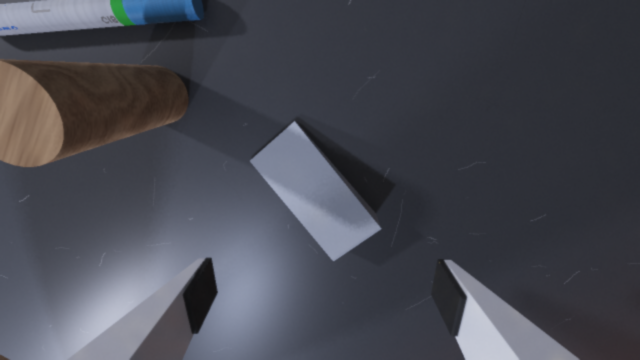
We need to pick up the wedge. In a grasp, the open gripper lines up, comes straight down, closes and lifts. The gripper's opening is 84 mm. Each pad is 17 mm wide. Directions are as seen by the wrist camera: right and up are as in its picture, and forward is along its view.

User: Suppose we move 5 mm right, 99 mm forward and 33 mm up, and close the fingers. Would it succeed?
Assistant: No.

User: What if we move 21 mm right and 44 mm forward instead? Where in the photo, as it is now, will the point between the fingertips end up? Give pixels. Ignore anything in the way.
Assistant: (361, 247)
